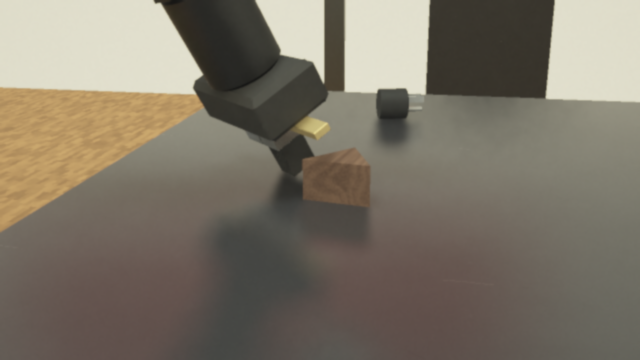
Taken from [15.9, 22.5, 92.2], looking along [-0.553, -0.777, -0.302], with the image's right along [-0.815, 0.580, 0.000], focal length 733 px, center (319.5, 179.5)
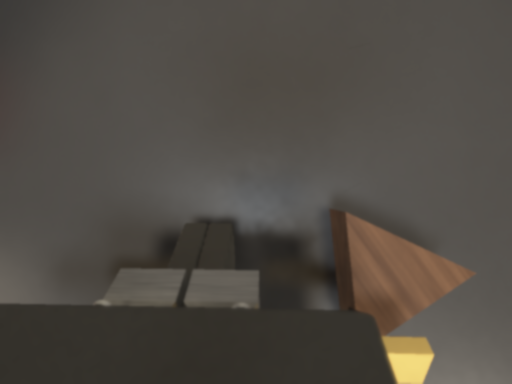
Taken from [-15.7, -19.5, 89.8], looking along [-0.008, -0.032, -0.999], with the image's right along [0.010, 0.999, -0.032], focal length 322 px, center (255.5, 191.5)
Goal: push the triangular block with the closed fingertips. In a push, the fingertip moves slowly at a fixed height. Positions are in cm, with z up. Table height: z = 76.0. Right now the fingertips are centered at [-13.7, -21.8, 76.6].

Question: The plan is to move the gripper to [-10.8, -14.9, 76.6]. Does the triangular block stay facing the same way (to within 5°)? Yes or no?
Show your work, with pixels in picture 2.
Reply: The push goes from [210, 245] to [380, 315].
In picture 2, it goes mostly right.
The center of mass is at [379, 269]. Projected to the push's height, it's at [371, 264].
The push's line passes below the center of mass.
Pushing right, below the center of mass, turns it counterclockwise.
Answer: No
